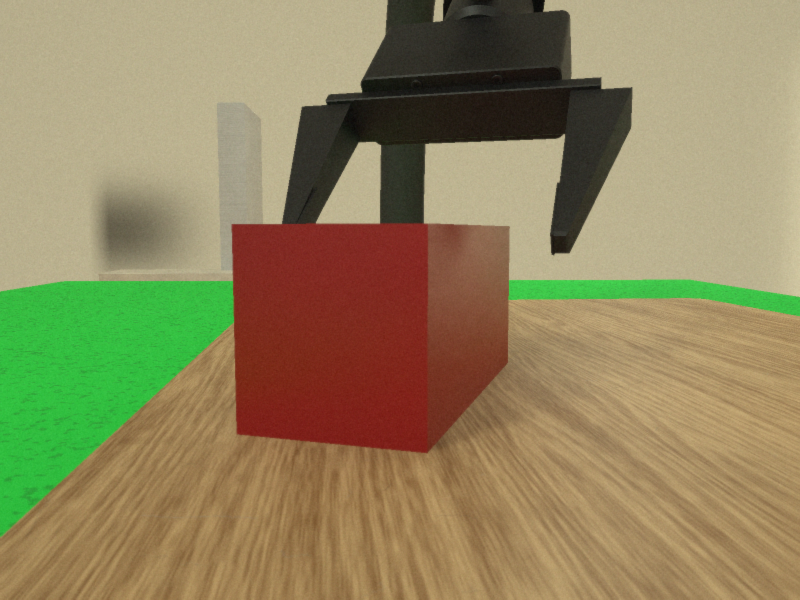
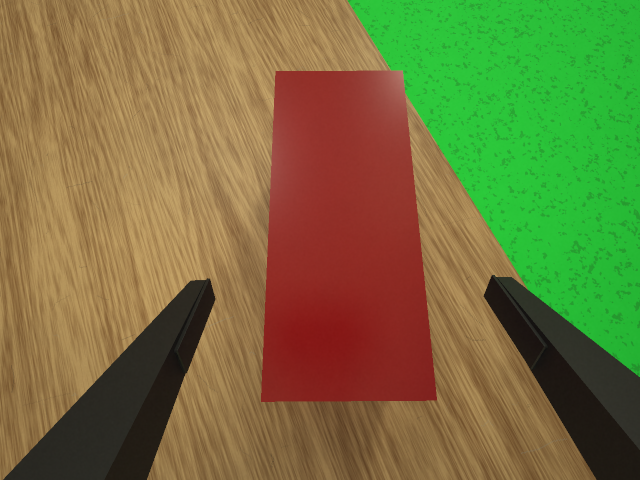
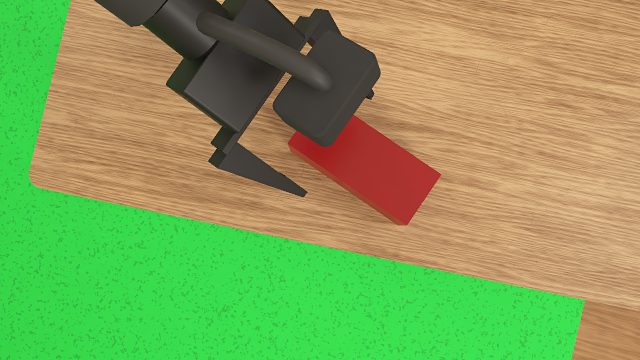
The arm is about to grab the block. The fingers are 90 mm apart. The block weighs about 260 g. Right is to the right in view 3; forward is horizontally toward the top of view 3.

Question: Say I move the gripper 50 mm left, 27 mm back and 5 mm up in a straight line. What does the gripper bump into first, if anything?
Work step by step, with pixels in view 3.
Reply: Path of the gripper's tip: (336, 144) to (273, 176)
Height above the table: 46 mm to 51 mm
After 22 mm, a finger hits the block at (332, 101).
Answer: The block
